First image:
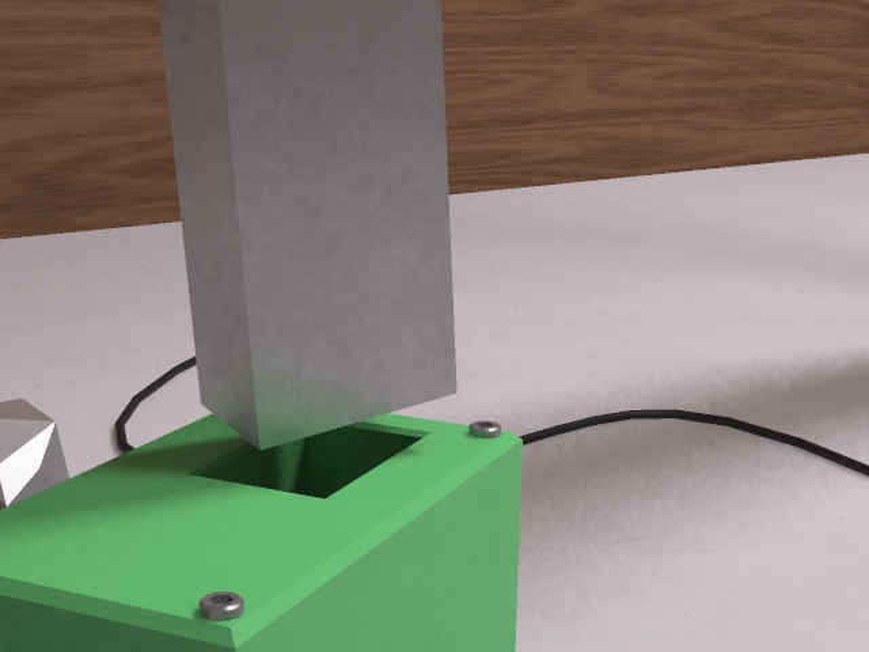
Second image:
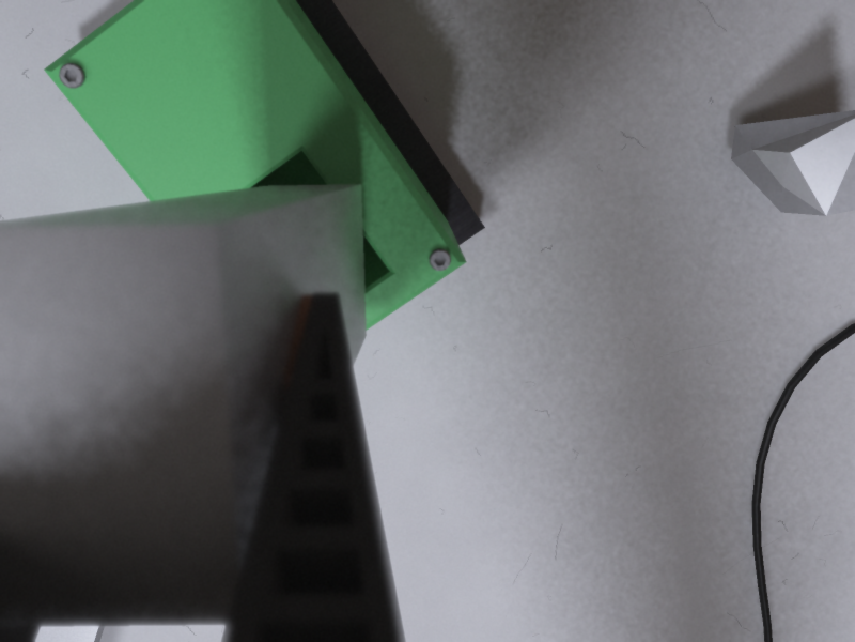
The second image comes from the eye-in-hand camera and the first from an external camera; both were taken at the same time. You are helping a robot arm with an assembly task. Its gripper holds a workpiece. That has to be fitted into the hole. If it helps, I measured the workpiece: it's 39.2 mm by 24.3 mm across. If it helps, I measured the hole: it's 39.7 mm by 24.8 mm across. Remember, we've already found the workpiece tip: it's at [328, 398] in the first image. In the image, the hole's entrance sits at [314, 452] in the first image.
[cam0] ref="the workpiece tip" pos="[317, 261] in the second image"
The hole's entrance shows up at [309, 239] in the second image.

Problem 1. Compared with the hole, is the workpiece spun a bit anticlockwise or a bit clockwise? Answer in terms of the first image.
clockwise
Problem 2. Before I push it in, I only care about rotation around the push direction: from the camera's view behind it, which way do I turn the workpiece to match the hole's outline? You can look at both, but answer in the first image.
Counterclockwise
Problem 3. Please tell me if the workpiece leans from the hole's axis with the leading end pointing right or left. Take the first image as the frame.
Right
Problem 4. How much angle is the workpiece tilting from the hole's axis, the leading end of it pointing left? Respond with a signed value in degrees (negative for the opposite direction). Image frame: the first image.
-4
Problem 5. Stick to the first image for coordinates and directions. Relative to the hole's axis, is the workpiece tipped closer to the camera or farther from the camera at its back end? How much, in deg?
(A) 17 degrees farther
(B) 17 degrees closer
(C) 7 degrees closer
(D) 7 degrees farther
C
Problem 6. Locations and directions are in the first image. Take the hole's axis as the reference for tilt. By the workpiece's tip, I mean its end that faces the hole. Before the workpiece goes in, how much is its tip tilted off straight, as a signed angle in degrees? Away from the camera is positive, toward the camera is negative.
+7°
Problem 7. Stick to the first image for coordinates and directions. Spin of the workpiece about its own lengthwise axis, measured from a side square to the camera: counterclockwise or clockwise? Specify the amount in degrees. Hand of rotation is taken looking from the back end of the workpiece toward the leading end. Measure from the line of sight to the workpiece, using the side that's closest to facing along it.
Counterclockwise, 27 degrees
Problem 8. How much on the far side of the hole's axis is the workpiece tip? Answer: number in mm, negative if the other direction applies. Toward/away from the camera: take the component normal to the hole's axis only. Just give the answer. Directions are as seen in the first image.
3.9
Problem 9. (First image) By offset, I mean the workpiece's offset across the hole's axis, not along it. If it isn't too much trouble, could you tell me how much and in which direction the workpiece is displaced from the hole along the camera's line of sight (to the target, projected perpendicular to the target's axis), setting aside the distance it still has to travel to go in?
3.9 mm away from the camera
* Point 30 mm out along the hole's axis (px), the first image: [315, 287]
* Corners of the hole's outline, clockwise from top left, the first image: [194, 473], [308, 415], [424, 432], [322, 496]
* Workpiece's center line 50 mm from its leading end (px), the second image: [280, 291]
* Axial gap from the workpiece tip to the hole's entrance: 8.8 mm
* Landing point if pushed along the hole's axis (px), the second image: [318, 254]
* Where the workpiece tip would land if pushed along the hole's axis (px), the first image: [328, 445]
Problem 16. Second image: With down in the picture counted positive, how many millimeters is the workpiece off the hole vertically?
4.0 mm
